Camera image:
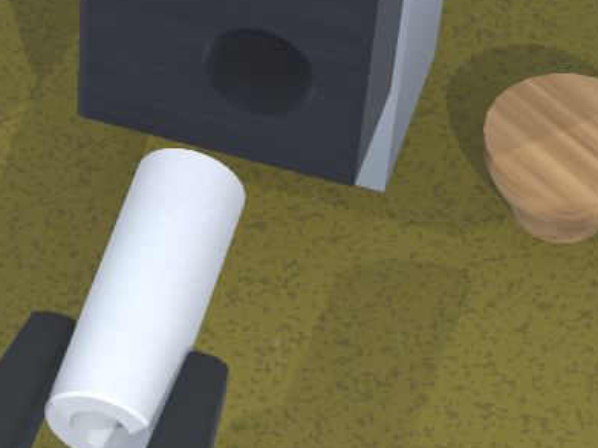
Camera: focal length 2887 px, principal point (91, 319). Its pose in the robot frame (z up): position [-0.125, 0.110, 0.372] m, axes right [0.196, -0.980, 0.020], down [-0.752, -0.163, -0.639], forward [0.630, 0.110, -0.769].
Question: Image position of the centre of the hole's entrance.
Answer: (258, 72)
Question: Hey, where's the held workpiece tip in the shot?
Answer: (191, 185)
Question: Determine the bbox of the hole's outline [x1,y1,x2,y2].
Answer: [202, 28, 315, 115]
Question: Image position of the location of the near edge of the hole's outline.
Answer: (275, 34)
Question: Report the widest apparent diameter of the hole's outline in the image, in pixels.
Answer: 117 px
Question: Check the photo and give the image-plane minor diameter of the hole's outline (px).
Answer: 81 px
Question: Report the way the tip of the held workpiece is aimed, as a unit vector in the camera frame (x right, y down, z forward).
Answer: [0.30, -0.78, 0.54]
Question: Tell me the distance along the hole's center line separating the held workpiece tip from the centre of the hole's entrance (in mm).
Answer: 25.3 mm
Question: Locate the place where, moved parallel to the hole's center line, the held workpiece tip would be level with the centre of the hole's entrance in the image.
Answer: (238, 74)
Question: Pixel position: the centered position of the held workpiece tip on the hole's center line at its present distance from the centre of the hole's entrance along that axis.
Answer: (211, 184)
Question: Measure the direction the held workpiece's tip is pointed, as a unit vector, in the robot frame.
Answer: [0.99, -0.11, 0.09]
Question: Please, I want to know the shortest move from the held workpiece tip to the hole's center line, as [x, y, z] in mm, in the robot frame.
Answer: [-0.4, -3.1, 1.5]
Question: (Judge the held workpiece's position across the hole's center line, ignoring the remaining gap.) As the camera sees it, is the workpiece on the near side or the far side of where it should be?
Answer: the far side
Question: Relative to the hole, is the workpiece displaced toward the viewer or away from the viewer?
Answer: Away from the viewer
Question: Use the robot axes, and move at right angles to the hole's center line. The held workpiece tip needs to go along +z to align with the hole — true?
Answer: yes
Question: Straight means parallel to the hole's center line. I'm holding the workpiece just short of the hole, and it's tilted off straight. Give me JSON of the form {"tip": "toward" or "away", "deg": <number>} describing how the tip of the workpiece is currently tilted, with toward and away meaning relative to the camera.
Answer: {"tip": "toward", "deg": 5}
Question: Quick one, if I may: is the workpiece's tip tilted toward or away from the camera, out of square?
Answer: Toward
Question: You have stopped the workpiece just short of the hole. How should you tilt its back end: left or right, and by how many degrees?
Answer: Left, 2°
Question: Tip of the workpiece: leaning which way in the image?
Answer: Left
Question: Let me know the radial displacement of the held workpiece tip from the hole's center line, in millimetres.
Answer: 3.5 mm
